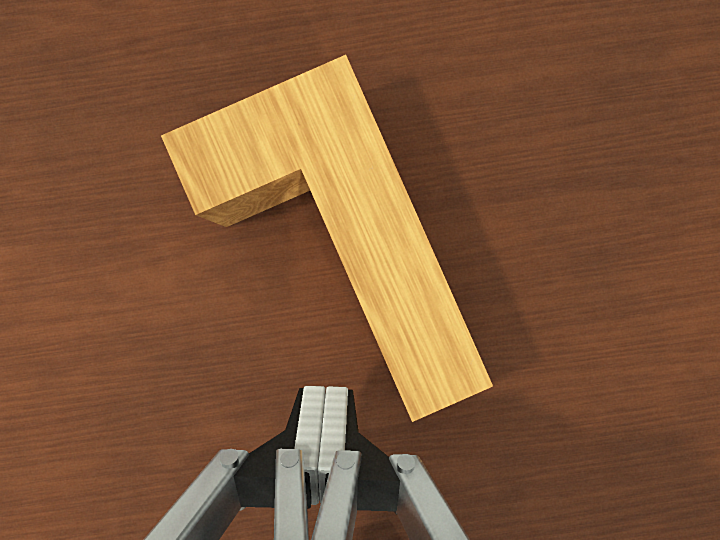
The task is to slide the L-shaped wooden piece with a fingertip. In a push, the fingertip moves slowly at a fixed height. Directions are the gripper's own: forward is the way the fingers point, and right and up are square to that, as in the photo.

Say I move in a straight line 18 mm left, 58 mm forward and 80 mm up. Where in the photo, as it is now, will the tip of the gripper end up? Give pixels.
(276, 82)

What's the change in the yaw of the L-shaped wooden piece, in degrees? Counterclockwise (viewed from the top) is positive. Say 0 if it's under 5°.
-21
